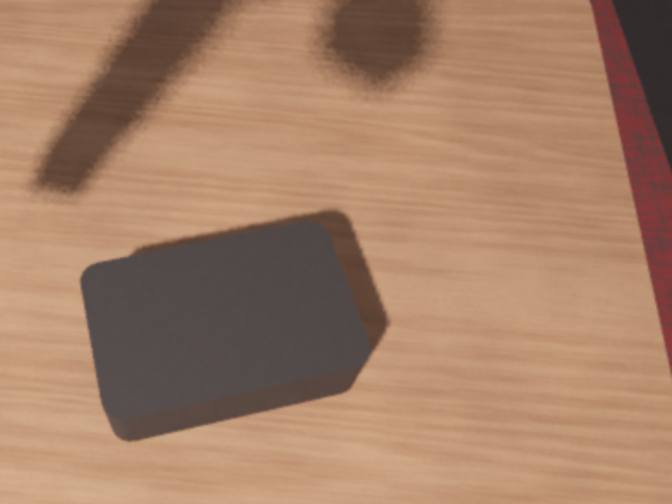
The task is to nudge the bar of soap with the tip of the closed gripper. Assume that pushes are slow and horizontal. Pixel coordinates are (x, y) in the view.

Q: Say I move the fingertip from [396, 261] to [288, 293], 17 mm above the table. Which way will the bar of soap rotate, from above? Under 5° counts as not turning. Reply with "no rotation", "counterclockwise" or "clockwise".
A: no rotation
